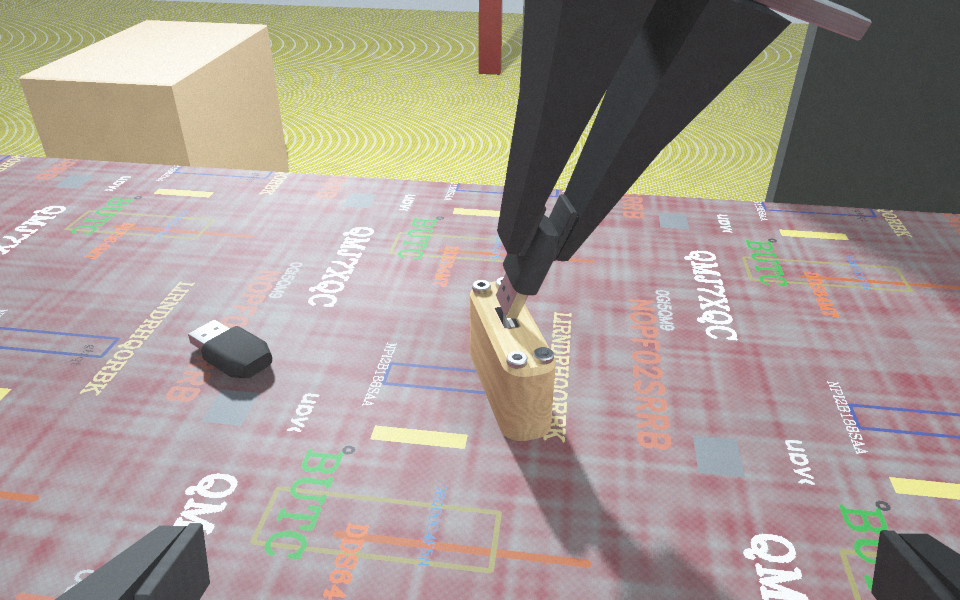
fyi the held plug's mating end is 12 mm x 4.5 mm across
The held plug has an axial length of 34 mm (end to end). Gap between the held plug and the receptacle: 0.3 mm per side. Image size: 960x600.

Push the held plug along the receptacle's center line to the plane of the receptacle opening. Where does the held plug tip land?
(505, 315)
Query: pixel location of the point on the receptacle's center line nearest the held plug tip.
(506, 308)
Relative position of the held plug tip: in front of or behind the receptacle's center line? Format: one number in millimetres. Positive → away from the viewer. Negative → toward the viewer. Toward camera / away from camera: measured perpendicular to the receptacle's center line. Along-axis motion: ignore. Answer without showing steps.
1.1
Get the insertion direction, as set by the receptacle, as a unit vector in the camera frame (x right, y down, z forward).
[-0.01, 0.83, 0.56]
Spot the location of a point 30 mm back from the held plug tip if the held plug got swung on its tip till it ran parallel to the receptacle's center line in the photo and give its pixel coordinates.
(508, 227)
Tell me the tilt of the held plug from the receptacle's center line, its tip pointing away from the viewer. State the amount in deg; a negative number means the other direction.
0.8
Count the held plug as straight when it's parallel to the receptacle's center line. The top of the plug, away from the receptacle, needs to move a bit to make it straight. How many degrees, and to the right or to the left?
19.5° to the left
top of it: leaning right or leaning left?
right
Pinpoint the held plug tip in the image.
(506, 307)
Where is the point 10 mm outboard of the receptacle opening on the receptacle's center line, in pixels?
(507, 292)
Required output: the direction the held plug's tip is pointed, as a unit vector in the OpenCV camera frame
[-0.34, 0.77, 0.55]
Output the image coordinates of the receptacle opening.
(506, 317)
